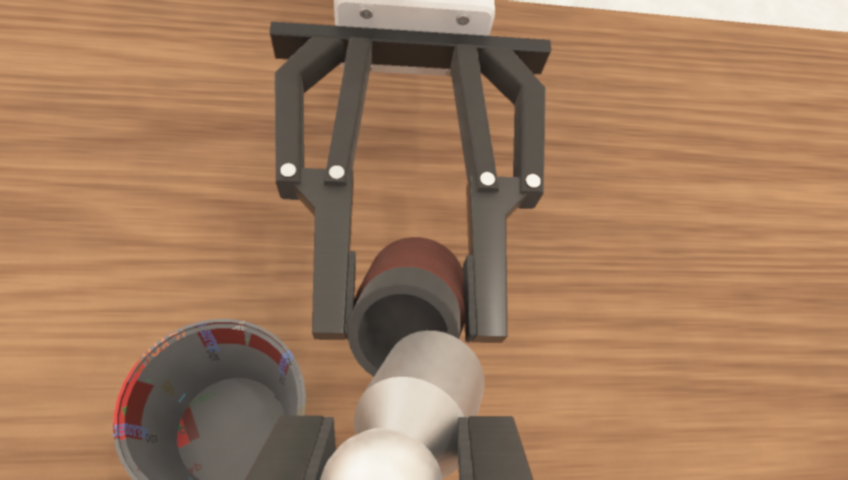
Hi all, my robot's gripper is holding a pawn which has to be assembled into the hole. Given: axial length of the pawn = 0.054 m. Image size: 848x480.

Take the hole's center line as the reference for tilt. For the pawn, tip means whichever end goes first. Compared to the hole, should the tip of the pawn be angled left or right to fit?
Left.

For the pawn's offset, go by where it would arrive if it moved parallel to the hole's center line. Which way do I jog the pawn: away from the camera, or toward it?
toward

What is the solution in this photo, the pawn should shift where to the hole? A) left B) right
A
